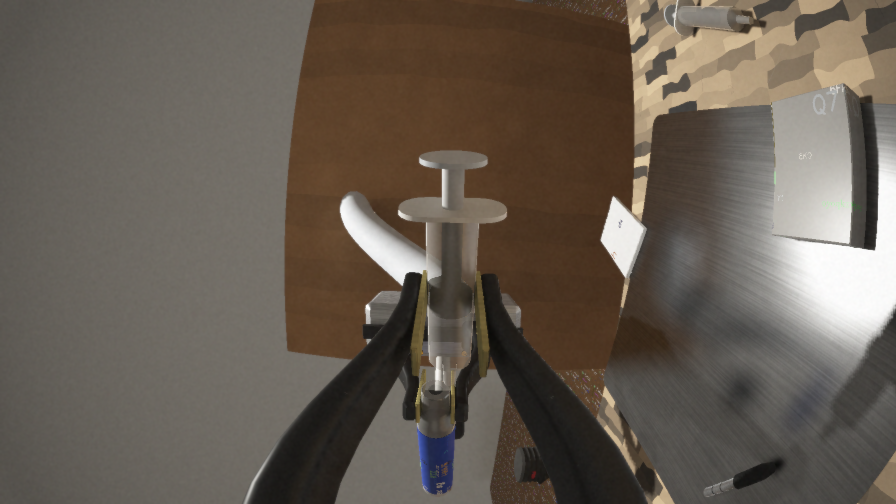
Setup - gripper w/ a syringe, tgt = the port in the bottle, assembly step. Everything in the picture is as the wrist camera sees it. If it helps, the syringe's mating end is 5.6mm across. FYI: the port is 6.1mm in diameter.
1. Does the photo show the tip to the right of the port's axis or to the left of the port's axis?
right
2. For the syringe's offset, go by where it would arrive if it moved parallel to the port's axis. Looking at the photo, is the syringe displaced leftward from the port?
No
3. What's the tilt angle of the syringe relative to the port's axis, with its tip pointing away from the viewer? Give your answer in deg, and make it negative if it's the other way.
1
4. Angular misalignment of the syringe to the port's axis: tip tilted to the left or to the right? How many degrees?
0°
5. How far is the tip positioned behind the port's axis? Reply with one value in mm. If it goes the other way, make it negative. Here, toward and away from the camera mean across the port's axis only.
-4.4
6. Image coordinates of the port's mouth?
[435, 389]
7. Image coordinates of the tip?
[449, 381]
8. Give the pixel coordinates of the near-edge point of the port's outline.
[435, 394]
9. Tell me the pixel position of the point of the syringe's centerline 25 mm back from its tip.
[450, 335]
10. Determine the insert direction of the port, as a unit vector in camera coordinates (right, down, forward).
[-0.01, 0.90, 0.44]
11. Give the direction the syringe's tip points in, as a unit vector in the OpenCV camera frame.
[-0.01, 0.89, 0.45]
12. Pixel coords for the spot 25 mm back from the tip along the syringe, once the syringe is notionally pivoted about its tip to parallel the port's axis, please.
[450, 335]
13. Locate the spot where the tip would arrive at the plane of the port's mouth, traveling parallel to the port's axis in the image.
[448, 397]
